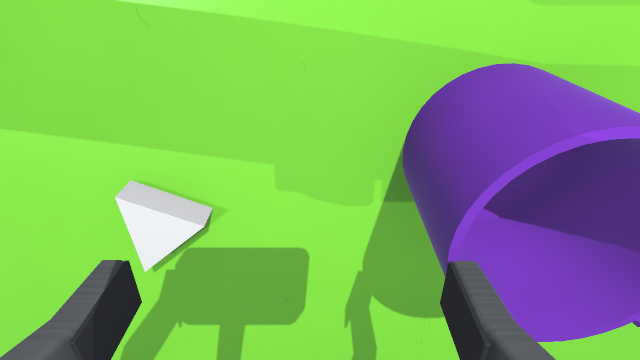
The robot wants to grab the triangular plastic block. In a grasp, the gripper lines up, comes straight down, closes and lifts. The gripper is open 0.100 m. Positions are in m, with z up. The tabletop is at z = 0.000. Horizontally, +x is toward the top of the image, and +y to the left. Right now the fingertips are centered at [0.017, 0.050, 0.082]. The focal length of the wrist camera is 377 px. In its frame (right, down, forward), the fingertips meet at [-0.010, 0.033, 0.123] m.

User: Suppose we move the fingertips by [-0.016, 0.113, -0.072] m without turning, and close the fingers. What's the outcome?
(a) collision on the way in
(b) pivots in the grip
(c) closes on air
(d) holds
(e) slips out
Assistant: a

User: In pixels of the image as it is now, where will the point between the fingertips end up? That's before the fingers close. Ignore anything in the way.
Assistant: [82, 203]

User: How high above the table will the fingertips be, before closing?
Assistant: 0.010 m
